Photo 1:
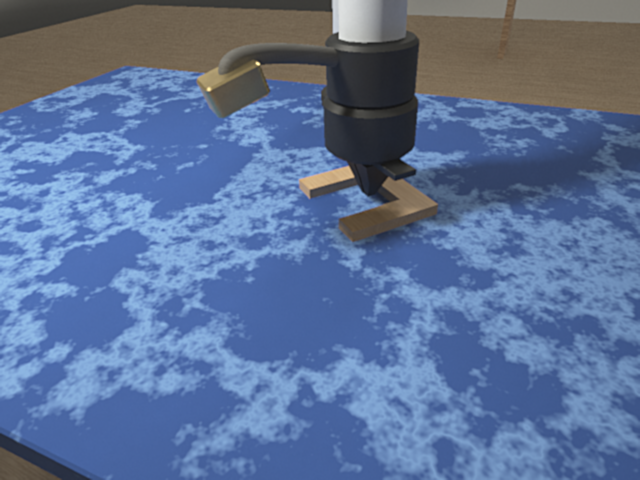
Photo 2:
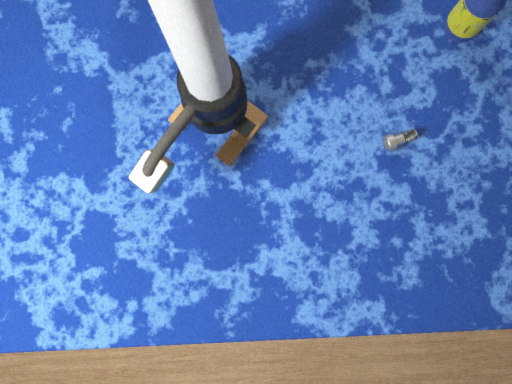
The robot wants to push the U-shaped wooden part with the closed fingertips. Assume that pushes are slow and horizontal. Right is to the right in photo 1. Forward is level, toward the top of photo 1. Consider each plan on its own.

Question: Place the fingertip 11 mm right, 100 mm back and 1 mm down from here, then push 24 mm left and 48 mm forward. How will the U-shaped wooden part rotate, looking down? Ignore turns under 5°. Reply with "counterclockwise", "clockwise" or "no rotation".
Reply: clockwise

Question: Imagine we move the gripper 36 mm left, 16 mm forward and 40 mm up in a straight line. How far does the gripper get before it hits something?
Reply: All the way

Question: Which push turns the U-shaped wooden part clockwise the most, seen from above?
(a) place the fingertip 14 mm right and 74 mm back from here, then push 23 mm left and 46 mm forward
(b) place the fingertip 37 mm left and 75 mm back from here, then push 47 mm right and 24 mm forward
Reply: (a)

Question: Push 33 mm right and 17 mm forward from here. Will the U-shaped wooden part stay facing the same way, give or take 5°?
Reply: Yes

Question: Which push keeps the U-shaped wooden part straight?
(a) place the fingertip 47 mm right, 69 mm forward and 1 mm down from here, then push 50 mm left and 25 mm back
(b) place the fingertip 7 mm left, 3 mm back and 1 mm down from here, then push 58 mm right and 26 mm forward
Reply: (b)

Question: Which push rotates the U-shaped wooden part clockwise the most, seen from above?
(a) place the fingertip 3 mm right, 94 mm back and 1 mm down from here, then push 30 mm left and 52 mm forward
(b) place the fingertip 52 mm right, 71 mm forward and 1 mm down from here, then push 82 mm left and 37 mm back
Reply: (a)

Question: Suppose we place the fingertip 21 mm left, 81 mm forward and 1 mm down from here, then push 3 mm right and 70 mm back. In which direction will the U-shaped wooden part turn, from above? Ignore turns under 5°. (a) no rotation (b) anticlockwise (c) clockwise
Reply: b

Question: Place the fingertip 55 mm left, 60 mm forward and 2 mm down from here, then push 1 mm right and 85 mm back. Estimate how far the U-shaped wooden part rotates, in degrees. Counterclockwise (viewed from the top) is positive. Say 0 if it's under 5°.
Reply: 37

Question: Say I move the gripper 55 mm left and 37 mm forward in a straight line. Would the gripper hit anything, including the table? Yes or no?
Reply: Yes
